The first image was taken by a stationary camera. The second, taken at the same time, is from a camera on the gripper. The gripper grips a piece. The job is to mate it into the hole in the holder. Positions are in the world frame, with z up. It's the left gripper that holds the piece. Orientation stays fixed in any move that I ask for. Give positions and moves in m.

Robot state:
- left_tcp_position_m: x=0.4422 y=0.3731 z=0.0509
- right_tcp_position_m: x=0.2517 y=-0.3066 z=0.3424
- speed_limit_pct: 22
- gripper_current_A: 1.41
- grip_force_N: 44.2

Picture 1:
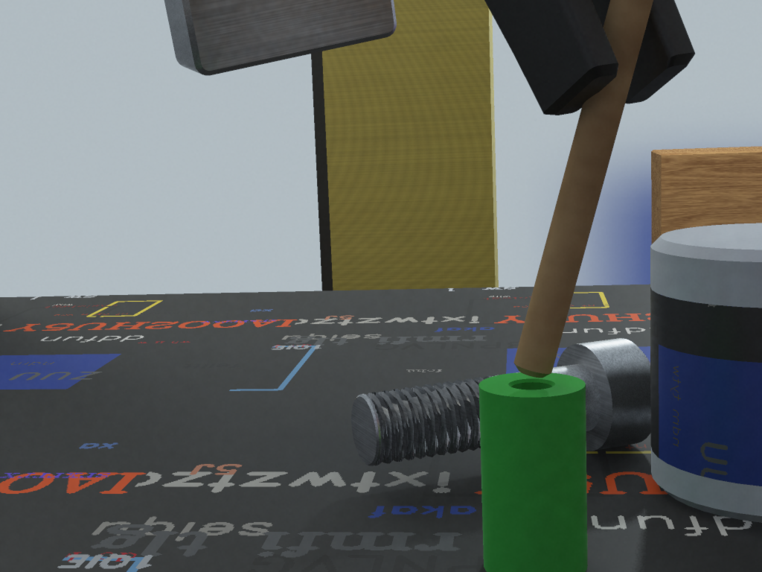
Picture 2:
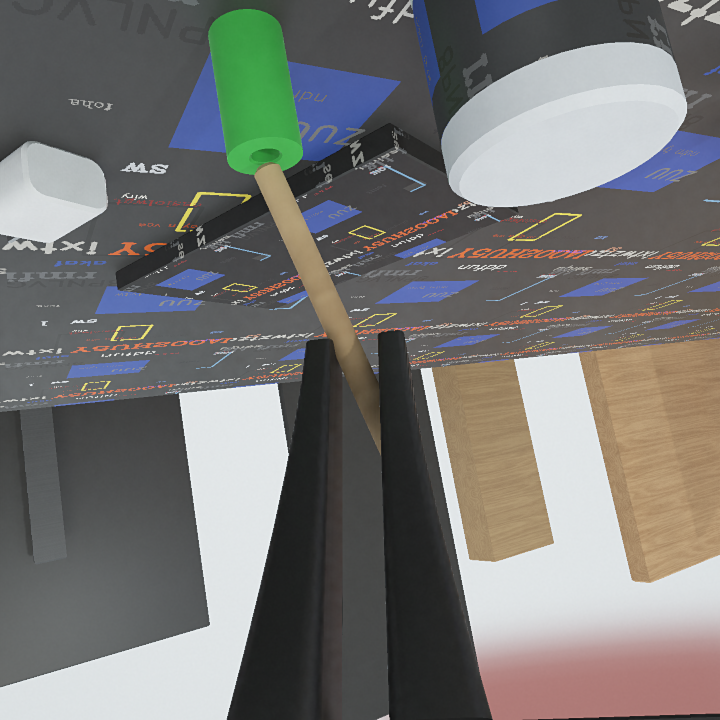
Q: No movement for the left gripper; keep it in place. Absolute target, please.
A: x=0.4422 y=0.3731 z=0.0509
